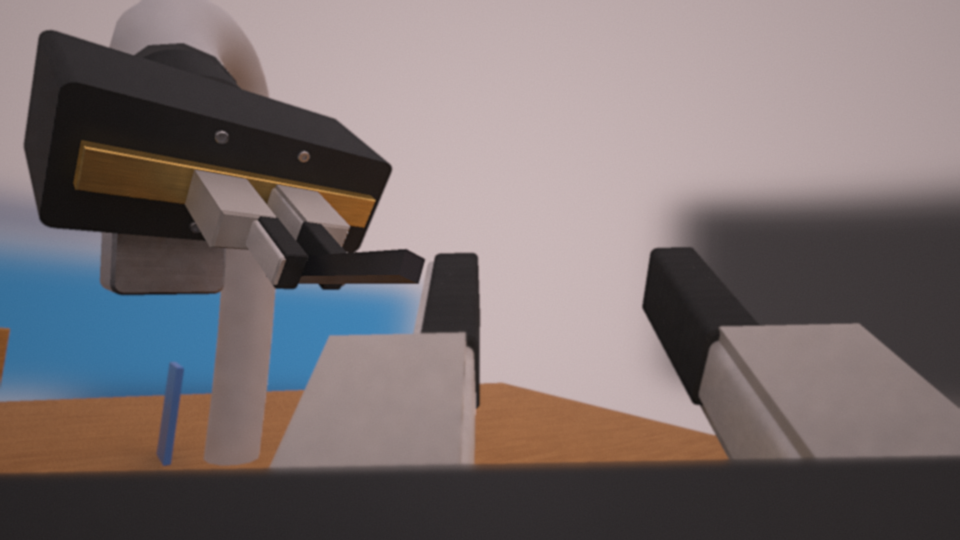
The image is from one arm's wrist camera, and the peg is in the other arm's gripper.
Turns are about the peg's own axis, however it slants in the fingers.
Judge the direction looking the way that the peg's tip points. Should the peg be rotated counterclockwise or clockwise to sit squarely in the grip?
Clockwise
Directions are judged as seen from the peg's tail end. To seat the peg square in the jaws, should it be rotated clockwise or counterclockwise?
Clockwise
